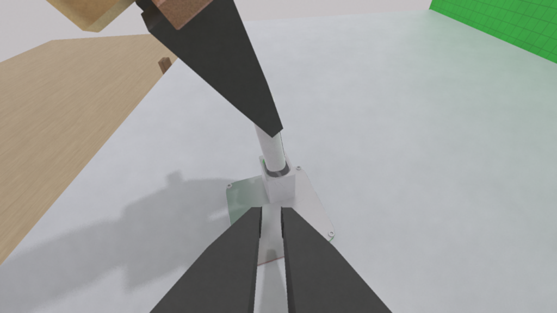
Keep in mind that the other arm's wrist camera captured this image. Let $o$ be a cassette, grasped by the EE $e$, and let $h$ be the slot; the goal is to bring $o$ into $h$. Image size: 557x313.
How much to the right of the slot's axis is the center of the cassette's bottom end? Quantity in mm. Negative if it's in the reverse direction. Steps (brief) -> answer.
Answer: Leading end at (275, 161), slot at (276, 164)
Gap along the axis ≈ 4.9 mm
Pushed straight in, it lands at (276, 165)
Its miss has a component of 0.2 px left
Scale that way ≈ 1.07 px/mm
Offset = 0.2 / 1.07 = 0.2 mm
Final answer: -0.2
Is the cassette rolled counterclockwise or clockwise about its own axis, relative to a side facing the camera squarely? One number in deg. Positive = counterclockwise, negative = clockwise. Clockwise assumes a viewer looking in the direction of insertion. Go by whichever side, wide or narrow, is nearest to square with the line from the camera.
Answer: -8
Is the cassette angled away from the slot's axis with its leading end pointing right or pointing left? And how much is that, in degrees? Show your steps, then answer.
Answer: Leading end at (275, 161)
30 mm back along its center line: (270, 138)
If it were straight, that would be at (273, 136)
The difference has a component of 3.5 px left
At about 1.22 px/mm, that's 3.5 / 1.22 = 2.9 mm
Its top leans asin(2.9 / 30) = 6° that way, so its leading end points right
Final answer: Right, 6°
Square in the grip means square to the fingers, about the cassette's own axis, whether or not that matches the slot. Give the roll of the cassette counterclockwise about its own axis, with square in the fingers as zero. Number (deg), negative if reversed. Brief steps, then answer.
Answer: Across its leading end, its midline runs from (267, 162) to (284, 160)
Square in the fingers, that would run from (268, 165) to (283, 157)
So it's rolled about 27° clockwise
Final answer: -27
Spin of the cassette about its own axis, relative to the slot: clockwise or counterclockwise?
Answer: Clockwise
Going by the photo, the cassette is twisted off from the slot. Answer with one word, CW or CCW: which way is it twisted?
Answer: CW
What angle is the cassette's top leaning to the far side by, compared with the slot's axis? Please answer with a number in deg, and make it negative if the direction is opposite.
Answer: -3
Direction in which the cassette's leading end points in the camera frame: [0.14, 0.65, 0.75]
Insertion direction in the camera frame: [0.05, 0.70, 0.71]
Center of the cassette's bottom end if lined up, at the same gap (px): (276, 161)
